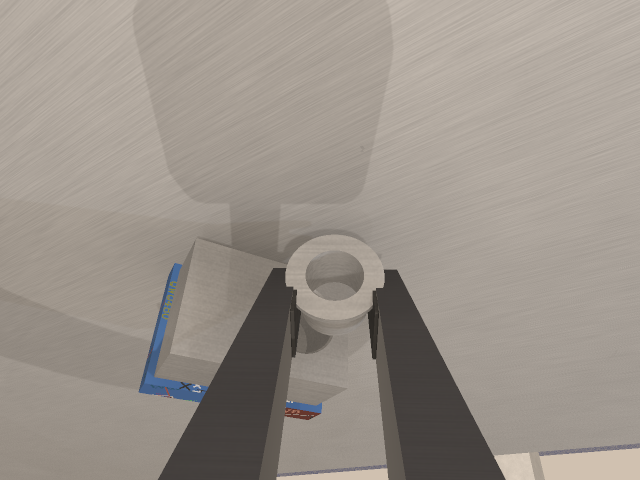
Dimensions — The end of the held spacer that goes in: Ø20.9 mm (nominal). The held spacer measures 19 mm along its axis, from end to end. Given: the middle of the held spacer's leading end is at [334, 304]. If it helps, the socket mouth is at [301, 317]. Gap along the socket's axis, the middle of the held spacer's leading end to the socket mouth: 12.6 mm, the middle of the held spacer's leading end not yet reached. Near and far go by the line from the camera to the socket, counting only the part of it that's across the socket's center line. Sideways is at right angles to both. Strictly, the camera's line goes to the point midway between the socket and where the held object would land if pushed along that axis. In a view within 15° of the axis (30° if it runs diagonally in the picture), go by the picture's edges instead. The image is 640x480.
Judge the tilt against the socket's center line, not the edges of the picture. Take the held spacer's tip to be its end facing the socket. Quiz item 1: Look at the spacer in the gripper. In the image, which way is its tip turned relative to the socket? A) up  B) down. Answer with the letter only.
B
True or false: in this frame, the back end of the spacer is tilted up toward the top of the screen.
True
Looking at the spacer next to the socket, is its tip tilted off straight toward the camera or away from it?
Its tip is tilted off away from the camera.
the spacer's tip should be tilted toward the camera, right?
yes
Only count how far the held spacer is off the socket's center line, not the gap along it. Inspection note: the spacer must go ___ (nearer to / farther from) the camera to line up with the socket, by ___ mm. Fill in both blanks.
Nearer to, 3.7 mm
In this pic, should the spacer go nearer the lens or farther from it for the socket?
Nearer
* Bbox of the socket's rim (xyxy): [268, 284, 332, 351]
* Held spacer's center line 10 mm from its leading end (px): [334, 289]
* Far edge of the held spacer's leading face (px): [354, 282]
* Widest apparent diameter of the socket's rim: 71 px
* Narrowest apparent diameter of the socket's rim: 59 px
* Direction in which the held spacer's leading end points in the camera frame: [0.02, 0.58, 0.82]
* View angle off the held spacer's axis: 27°
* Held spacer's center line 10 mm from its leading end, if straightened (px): [350, 291]
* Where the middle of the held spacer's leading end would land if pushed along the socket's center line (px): [316, 320]
